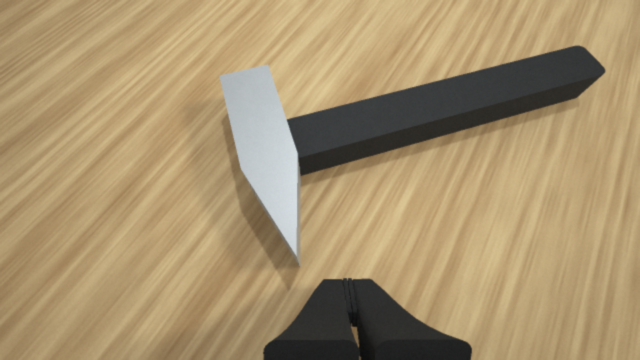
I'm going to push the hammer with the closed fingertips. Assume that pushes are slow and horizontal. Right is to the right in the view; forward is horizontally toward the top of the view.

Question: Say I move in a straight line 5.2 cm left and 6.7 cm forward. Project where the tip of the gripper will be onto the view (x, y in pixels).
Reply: [228, 130]

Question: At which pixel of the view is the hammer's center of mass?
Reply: [286, 141]

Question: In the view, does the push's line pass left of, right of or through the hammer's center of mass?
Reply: Left of it

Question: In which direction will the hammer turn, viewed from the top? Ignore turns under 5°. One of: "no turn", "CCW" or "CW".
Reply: CW
